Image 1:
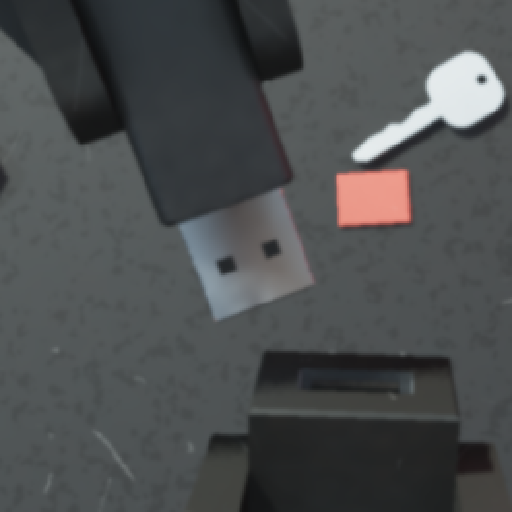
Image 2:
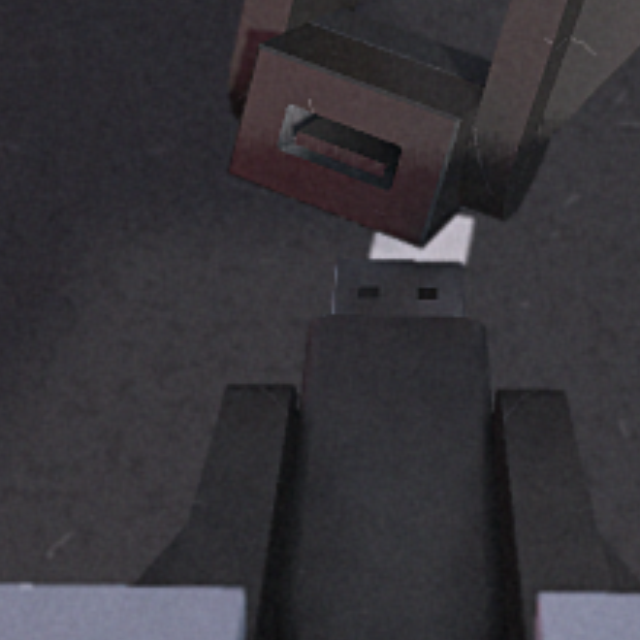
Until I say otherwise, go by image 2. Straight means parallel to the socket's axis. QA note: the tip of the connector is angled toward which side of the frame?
Left

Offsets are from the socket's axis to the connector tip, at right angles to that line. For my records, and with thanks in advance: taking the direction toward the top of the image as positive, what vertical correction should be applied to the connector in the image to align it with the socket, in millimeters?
+10.6 mm

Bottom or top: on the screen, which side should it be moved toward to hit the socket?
top

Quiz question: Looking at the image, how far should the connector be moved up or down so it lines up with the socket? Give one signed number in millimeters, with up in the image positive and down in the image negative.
+10.6 mm

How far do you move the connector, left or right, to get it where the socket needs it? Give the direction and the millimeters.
8.0 mm left

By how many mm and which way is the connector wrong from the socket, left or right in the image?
8.0 mm right

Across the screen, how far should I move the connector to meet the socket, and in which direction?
8.0 mm to the left

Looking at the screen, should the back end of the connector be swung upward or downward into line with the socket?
upward

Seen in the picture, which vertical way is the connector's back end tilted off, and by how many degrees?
Down, 15°

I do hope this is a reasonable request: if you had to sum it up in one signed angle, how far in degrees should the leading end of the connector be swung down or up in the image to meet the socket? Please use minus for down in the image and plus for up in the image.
-15°

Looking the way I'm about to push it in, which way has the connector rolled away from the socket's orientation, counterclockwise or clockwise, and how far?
Counterclockwise, 12°.

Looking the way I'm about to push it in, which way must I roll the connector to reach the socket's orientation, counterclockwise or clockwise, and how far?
Clockwise, 12°.
